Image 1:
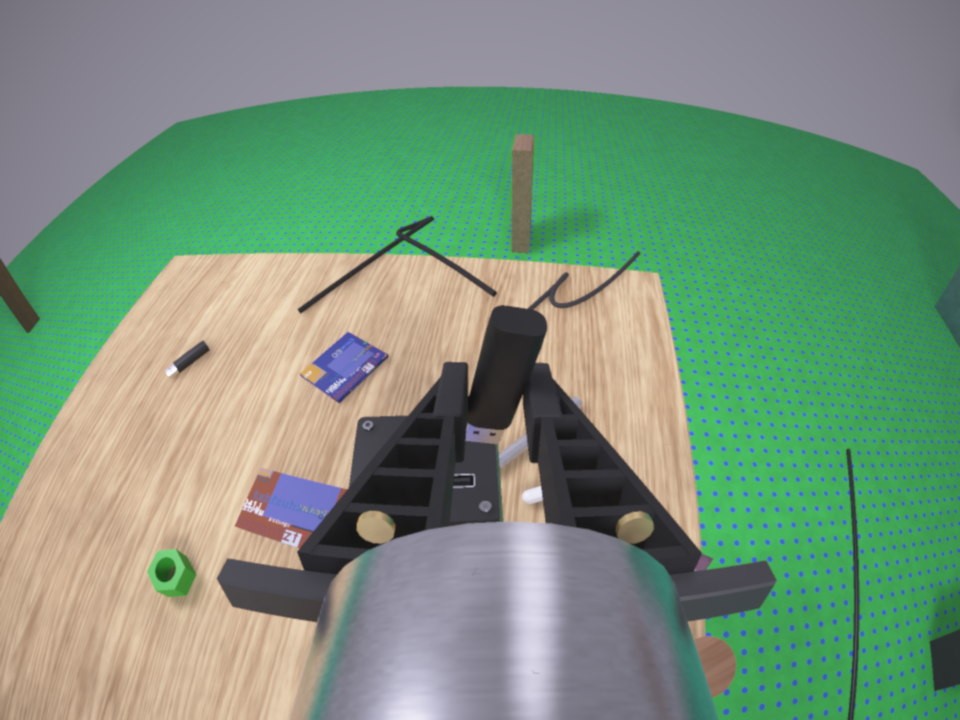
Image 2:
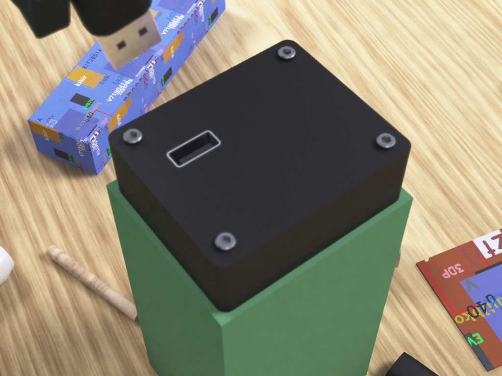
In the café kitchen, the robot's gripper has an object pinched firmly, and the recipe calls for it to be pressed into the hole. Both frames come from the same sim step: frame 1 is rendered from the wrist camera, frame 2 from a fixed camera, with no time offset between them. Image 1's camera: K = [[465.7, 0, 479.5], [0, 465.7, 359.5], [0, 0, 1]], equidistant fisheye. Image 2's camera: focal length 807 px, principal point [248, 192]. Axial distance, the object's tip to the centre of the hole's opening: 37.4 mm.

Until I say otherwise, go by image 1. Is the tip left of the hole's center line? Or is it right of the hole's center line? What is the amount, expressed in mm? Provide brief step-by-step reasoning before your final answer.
Tip at [481, 437], hole at [458, 480]
Gap along the axis ≈ 37.4 mm
Pushed straight in, it lands at [484, 486]
Its miss has a component of 25.3 px right
Scale that way ≈ 2.51 px/mm
Offset = 25.3 / 2.51 = 10.1 mm
Answer: right, 10.1 mm

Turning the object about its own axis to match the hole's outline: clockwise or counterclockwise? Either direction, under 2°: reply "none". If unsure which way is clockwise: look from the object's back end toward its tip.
counterclockwise

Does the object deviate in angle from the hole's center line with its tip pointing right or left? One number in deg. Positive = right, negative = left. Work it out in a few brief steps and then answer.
Tip at [481, 437]
50 mm back along its center line: [516, 329]
If it were straight, that would be at [475, 328]
The difference has a component of 40.9 px right
At about 4.01 px/mm, that's 40.9 / 4.01 = 10.2 mm
Its back end leans asin(10.2 / 50) = 12° that way, so its tip points left
Answer: -12

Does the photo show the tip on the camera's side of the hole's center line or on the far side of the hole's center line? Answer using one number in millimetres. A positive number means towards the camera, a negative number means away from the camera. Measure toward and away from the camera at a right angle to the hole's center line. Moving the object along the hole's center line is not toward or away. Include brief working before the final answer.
Image 1: tip at [481, 437], hole at [458, 480]
Image 2: tip at [134, 49], hole at [193, 148]
Let g be the gap along the axis, d the offset away from image 1's camera, and s the offset to the right in image 1
s ≈ 10.1 mm
In image 1 it looks 13.2 mm out along the axis: 0.46 g + 0.89 d - 0.05 s = 13.2
In image 2 it looks 22.1 mm out along the axis: 0.64 g - 0.63 d - 0.43 s = 22.1
Solving: g = 37.4 mm, d = -3.9 mm
Answer: +3.9
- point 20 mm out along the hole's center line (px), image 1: [454, 456]
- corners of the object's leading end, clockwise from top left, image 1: [463, 429], [499, 433], [499, 444], [463, 440]
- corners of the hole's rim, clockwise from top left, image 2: [167, 154], [208, 131], [220, 143], [178, 166]
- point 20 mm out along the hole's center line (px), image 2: [188, 93]
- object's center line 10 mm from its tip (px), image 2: [120, 18]
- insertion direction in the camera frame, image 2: [0.01, 0.60, 0.80]
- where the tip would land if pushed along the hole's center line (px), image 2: [152, 160]

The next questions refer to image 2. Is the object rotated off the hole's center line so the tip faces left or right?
right

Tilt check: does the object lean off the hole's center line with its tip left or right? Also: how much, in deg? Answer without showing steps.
right, 10°
